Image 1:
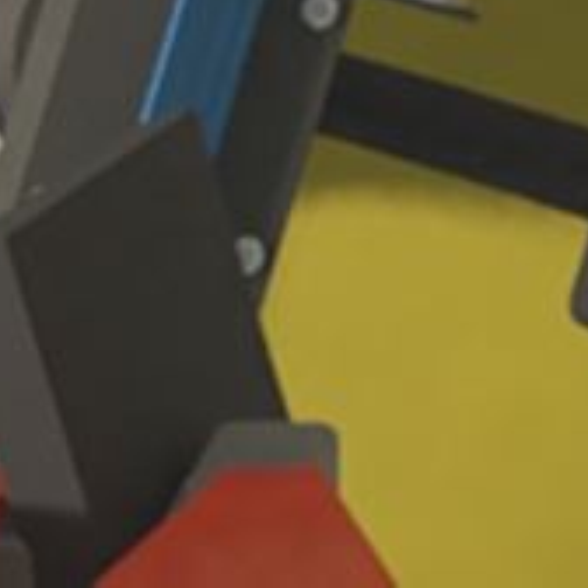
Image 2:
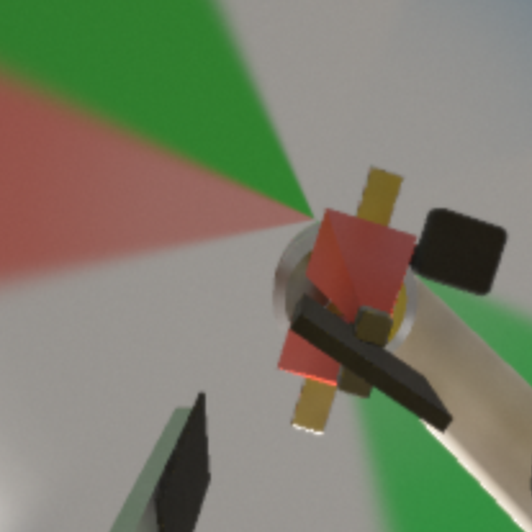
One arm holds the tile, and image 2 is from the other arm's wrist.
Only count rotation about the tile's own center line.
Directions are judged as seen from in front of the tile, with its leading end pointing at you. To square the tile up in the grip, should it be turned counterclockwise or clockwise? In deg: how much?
17.6° counterclockwise
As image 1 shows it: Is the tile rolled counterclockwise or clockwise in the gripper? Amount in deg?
17.6° counterclockwise
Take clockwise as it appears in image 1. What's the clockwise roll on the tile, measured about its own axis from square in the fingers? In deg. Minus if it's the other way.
-17.6
